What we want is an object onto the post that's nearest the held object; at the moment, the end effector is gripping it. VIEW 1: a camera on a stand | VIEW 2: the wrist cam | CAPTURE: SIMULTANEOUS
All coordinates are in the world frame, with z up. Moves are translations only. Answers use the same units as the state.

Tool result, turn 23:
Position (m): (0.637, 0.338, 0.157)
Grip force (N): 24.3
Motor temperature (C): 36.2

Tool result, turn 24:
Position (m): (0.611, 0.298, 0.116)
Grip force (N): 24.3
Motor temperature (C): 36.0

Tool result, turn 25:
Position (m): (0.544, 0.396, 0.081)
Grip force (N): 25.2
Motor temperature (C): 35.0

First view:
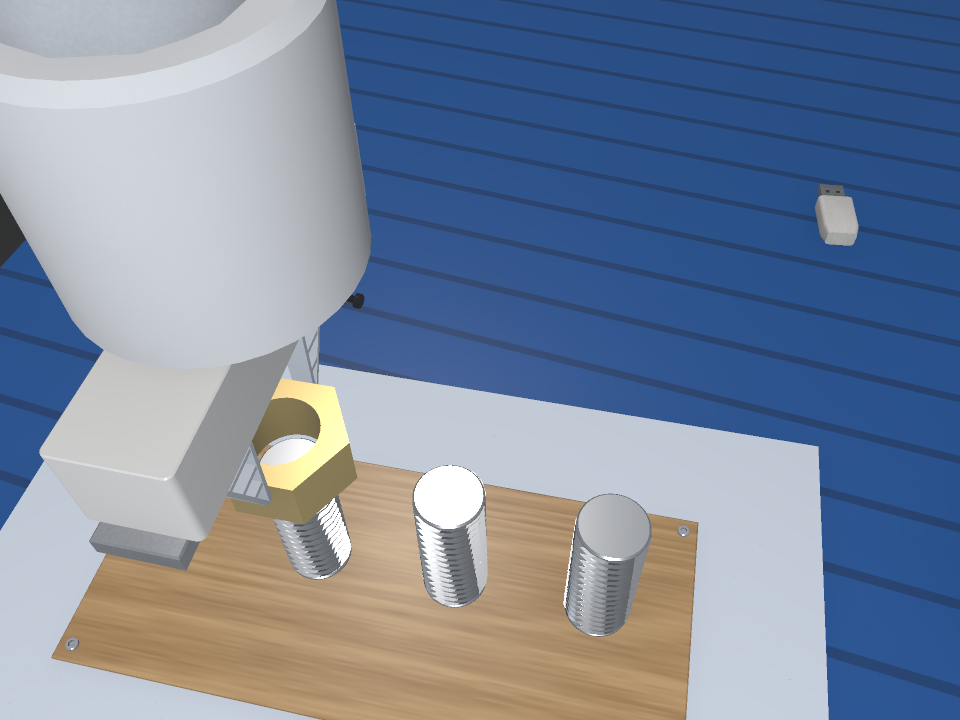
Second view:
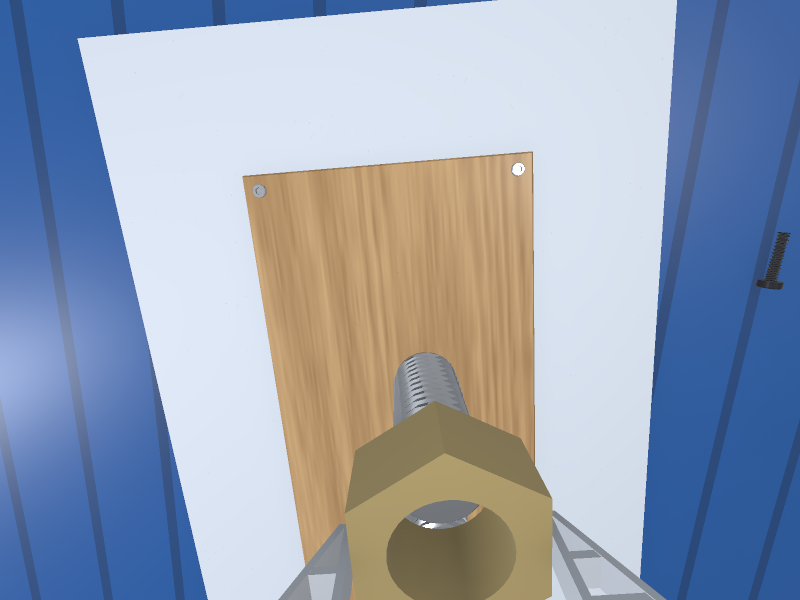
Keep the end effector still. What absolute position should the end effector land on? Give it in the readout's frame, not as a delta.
(0.544, 0.396, 0.081)
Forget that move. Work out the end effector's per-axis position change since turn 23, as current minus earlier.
(-0.093, 0.058, -0.076)
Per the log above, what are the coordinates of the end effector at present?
(0.544, 0.396, 0.081)
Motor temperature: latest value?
35.0 C
